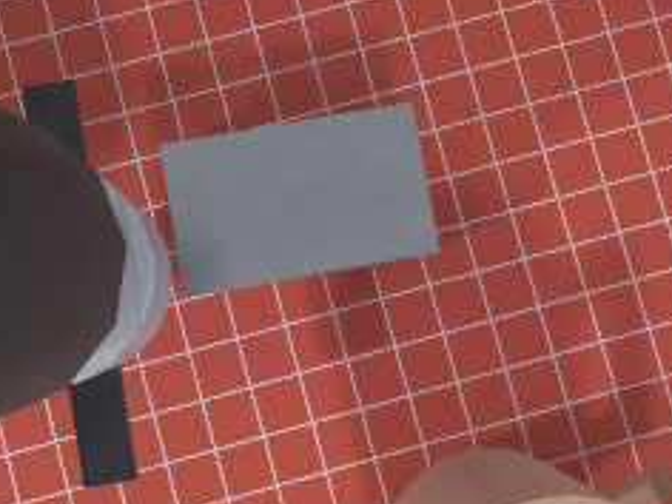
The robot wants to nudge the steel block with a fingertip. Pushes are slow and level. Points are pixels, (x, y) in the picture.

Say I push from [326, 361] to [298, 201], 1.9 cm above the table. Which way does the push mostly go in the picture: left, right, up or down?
up

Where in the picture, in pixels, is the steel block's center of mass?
[297, 202]

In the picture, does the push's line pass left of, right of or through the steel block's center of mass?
Through it

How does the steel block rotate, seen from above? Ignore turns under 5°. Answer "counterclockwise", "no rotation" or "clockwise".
no rotation
